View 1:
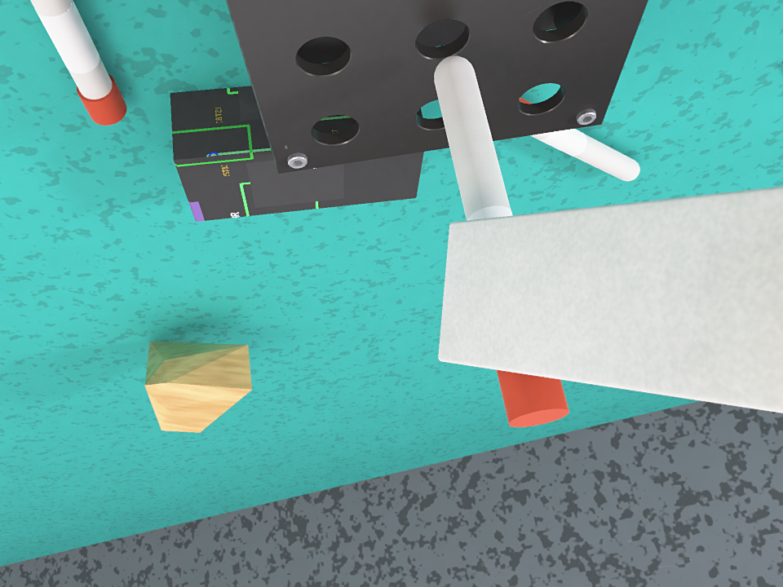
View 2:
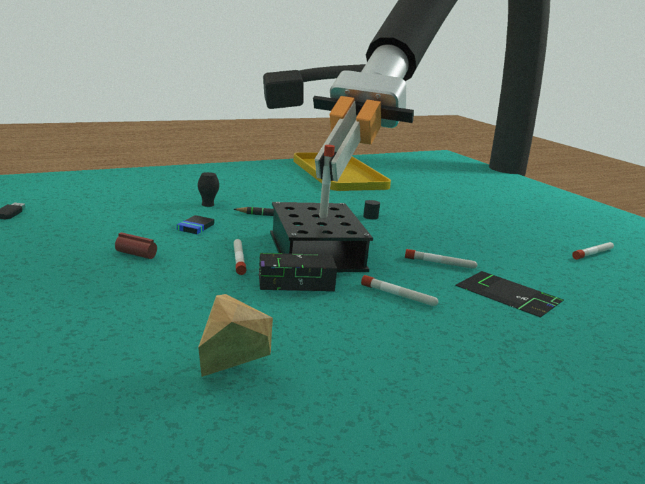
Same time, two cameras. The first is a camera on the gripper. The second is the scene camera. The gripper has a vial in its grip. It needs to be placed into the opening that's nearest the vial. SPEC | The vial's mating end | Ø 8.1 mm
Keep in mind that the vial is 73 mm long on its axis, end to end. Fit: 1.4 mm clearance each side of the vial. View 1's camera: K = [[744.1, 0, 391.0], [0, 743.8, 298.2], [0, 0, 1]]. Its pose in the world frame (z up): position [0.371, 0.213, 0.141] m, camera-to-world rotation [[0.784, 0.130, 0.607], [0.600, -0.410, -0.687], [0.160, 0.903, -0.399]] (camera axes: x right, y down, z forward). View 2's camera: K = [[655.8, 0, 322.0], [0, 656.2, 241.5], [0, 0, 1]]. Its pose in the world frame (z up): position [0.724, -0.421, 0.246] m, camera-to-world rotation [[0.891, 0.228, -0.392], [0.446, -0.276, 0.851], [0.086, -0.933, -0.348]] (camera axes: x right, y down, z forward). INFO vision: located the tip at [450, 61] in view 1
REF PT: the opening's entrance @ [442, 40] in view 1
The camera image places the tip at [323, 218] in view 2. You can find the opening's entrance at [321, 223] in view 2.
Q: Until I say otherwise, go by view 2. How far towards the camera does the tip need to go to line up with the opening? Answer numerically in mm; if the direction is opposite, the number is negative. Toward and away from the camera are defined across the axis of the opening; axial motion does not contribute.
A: -0.3
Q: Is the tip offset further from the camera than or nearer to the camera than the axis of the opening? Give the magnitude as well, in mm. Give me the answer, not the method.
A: 0.3 mm nearer
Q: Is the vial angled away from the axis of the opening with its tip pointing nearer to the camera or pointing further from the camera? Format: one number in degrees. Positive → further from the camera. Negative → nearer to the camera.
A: 0
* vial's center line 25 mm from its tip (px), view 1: [476, 166]
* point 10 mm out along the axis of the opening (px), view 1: [452, 79]
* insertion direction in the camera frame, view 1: [-0.16, -0.90, 0.40]
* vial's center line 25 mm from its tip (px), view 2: [325, 194]
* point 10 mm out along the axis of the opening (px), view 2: [322, 214]
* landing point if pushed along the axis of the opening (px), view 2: [322, 224]
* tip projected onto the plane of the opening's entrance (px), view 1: [445, 41]
